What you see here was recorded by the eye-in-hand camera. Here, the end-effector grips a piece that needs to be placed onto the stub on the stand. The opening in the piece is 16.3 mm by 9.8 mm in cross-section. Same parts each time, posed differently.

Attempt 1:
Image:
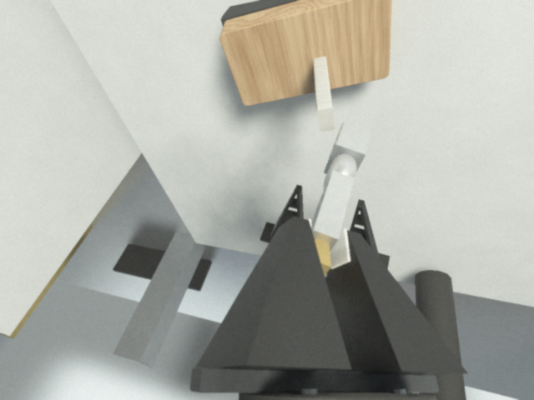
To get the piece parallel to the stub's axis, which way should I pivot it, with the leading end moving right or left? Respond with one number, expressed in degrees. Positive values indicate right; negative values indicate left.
-17
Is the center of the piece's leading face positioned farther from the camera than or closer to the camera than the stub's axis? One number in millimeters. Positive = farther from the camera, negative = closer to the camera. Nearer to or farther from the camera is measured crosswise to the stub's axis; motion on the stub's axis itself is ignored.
+4
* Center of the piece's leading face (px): (350,140)
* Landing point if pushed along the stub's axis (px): (347,121)
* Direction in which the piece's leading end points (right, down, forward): [0.35, -0.75, 0.57]
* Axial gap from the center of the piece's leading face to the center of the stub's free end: 17 mm

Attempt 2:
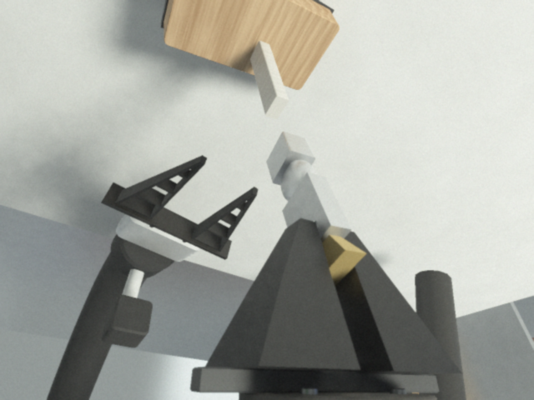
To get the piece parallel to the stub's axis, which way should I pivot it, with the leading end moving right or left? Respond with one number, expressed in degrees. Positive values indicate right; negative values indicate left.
+3
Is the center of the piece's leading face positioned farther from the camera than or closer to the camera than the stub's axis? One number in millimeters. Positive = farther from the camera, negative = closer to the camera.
+5
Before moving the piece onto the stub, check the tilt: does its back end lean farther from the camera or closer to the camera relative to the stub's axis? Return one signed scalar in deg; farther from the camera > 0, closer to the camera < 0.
-12
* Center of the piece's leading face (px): (285,150)
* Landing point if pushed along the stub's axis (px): (275,116)
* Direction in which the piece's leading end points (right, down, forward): [-0.18, -0.67, 0.72]
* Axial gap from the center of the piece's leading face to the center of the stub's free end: 29 mm

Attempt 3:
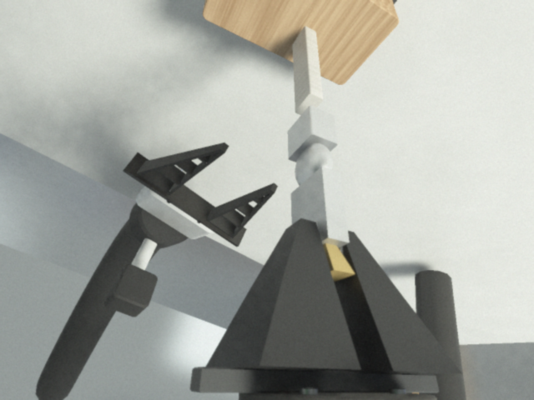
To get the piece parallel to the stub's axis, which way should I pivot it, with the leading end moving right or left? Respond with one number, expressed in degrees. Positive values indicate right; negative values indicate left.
0
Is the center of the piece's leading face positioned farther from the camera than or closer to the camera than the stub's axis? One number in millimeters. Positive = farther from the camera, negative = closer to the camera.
0
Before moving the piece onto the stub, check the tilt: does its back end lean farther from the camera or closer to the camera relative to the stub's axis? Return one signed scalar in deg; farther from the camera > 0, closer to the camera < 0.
0
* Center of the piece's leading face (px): (310,123)
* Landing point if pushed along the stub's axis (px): (308,106)
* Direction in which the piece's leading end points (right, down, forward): [0.02, -0.87, 0.50]
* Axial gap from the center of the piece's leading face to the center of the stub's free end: 13 mm

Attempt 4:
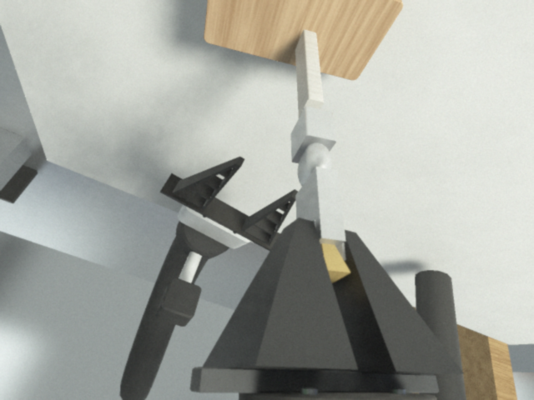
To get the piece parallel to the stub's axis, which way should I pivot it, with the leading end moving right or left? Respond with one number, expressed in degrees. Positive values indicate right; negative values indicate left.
0
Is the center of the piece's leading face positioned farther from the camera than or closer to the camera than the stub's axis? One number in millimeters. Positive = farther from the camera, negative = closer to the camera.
0
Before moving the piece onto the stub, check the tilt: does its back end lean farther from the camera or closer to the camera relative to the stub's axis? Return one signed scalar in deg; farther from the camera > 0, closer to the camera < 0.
0
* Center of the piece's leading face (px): (310,123)
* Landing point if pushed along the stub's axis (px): (310,111)
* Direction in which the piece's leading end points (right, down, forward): [0.02, -0.87, 0.50]
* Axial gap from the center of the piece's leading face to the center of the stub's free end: 9 mm

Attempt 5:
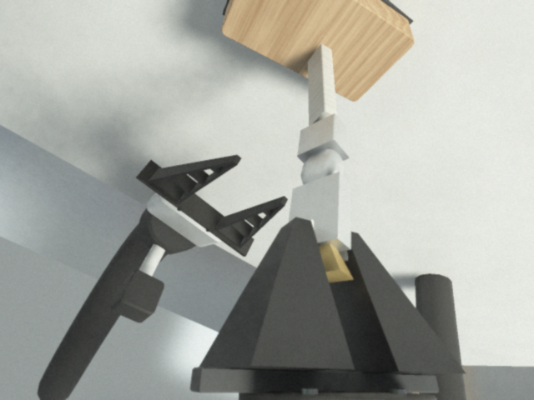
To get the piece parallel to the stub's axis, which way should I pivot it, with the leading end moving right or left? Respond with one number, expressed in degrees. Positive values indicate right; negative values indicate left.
-5
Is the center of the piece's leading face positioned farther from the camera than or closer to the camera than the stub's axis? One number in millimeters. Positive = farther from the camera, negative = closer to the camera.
-1
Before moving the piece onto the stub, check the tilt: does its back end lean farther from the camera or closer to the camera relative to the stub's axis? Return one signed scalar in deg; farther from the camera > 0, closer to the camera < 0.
-4
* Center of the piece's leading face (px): (324,130)
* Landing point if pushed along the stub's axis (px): (324,121)
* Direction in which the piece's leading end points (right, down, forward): [0.15, -0.82, 0.56]
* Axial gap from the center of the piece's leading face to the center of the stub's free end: 7 mm

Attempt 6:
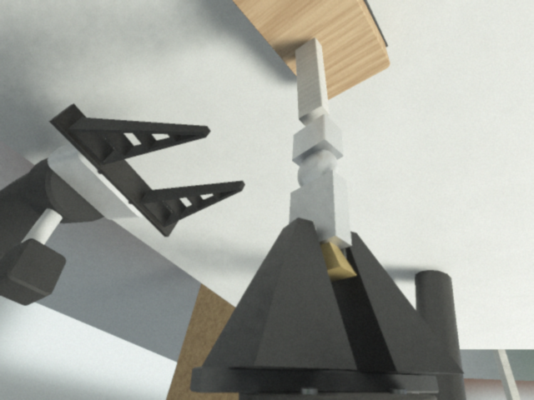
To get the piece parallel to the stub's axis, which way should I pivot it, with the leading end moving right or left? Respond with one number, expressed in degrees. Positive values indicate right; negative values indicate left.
-3
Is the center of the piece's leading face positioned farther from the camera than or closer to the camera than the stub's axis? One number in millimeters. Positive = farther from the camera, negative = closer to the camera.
+2
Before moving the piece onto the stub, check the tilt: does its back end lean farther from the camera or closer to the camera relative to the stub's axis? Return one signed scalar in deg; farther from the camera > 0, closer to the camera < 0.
-6
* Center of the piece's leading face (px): (317,132)
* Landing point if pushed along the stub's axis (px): (315,119)
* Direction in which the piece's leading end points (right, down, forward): [0.09, -0.81, 0.58]
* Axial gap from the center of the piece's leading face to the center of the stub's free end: 10 mm

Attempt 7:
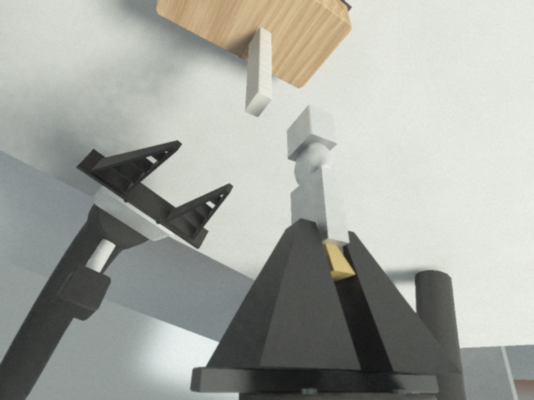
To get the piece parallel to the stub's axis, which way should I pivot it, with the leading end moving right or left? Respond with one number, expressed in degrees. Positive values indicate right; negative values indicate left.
0
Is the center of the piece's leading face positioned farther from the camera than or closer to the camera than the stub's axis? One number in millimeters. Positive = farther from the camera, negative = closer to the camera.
+2
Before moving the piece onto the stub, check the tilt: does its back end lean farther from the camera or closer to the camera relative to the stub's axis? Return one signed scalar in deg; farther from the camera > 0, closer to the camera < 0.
+2
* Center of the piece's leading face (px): (309,122)
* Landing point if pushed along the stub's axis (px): (307,105)
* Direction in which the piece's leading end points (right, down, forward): [0.01, -0.87, 0.49]
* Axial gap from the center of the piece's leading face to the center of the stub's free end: 13 mm

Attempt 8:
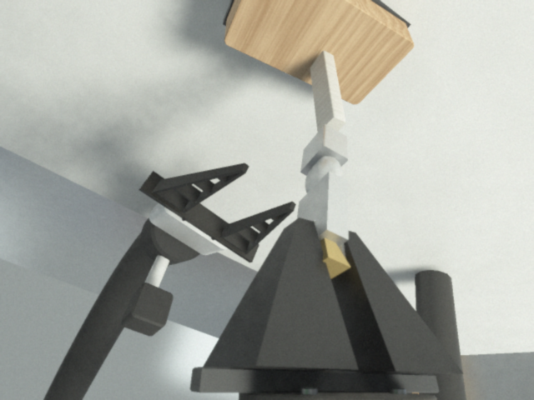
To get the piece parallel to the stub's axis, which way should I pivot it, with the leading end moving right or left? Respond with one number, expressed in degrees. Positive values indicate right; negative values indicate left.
-6
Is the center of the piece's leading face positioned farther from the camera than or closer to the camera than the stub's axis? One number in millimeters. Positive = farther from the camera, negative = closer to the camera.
+3
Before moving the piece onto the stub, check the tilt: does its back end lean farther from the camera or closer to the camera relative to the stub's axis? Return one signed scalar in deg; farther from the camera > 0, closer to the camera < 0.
-12
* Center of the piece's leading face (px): (324,143)
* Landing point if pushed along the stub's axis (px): (323,133)
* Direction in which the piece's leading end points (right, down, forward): [0.16, -0.73, 0.66]
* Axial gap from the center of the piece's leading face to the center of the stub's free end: 7 mm
